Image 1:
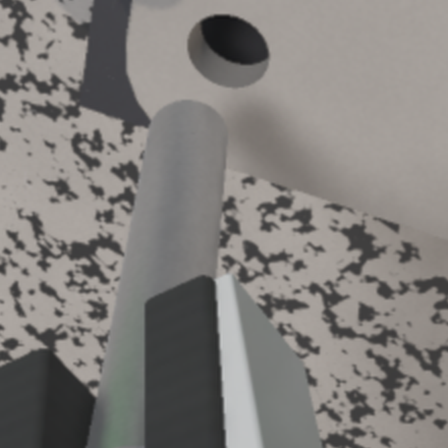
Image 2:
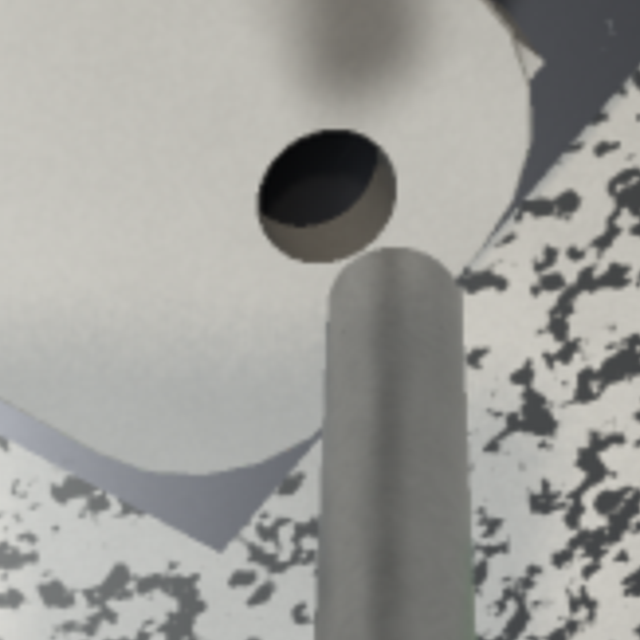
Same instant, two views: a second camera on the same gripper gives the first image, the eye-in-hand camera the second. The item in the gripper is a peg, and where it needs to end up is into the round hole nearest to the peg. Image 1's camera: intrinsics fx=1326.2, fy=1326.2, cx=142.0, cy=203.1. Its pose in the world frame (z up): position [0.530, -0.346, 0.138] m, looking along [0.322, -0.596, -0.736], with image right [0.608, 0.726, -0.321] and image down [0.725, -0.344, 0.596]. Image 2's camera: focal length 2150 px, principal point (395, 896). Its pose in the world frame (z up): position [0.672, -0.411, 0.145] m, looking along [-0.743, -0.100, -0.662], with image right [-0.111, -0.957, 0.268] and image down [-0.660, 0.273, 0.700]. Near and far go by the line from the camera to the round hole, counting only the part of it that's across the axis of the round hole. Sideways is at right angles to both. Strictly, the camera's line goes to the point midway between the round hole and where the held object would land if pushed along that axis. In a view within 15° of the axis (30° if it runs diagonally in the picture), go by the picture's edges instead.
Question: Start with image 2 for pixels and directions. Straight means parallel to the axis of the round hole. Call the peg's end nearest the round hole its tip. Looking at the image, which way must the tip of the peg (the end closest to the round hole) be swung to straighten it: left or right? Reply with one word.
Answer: left
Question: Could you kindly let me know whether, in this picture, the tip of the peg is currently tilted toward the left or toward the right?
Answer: The tip is tilted toward the right.
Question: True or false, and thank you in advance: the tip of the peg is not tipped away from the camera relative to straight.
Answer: False
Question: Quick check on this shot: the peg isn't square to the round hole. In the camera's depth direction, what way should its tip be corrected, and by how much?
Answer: Toward the camera, 6.7°
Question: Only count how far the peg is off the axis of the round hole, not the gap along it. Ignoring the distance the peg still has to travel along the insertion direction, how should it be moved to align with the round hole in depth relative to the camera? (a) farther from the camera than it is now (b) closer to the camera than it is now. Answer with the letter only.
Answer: a
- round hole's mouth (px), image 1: (228, 51)
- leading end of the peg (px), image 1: (188, 135)
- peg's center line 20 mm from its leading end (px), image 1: (176, 217)
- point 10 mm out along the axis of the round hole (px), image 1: (207, 90)
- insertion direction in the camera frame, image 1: [0.32, -0.60, 0.74]
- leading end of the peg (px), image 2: (395, 308)
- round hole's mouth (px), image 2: (327, 197)
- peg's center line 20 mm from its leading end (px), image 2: (395, 463)
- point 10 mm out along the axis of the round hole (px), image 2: (359, 260)
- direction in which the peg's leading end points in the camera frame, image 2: [0.00, -0.72, 0.69]
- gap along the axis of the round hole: 19 mm
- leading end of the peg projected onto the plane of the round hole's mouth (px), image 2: (332, 186)
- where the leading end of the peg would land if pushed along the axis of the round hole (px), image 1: (229, 58)
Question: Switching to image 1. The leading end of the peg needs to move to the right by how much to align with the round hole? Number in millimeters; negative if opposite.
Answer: -1
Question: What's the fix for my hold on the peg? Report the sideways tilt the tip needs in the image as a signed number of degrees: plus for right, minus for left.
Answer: 9.3°
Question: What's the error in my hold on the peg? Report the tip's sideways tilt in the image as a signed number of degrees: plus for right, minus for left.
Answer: -9.3°
